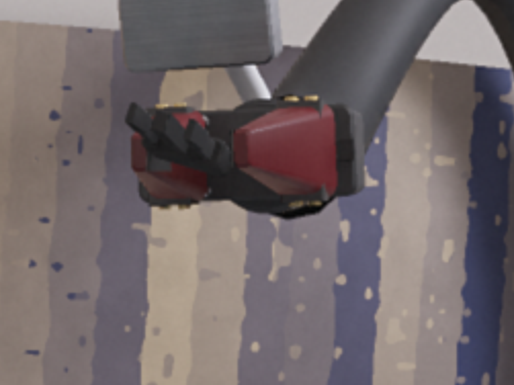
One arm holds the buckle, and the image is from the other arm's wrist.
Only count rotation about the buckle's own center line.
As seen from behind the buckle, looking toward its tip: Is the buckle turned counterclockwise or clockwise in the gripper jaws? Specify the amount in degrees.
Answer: counterclockwise, 18°
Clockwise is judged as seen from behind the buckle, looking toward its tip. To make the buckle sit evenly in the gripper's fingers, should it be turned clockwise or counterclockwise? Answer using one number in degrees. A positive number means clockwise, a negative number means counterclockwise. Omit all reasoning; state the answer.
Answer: 18
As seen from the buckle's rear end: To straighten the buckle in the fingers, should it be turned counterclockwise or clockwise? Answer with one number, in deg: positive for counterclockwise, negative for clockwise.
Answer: -18
